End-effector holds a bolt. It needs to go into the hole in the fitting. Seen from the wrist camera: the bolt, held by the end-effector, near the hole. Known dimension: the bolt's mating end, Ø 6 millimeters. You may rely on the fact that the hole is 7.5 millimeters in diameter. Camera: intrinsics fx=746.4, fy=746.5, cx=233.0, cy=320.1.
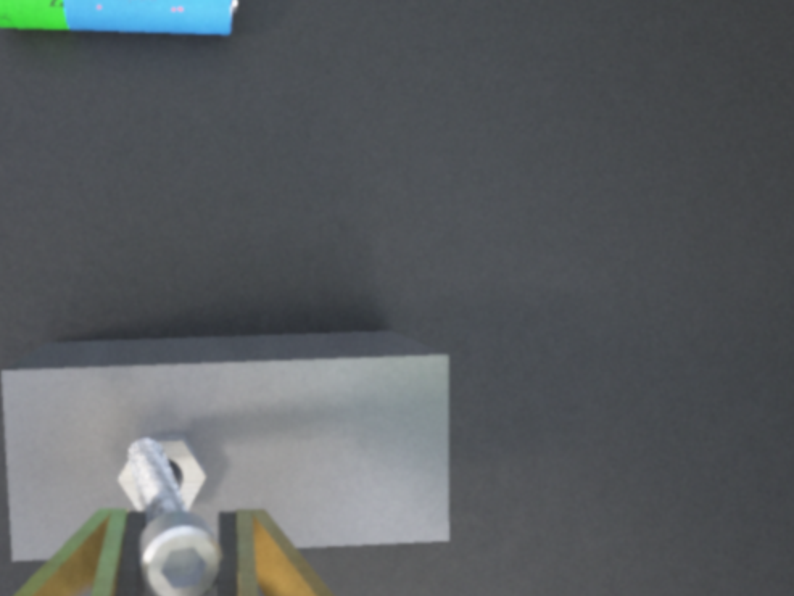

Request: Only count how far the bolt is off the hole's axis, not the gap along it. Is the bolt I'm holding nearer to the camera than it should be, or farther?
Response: It's nearer than it should be.

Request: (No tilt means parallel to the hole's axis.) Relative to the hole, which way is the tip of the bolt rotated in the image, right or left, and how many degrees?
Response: Left, 10 degrees

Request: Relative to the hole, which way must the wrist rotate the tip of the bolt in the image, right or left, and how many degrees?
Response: Right, 10 degrees

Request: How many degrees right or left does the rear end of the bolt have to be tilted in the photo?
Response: 10° left.

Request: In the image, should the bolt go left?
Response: No

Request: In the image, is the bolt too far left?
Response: Yes
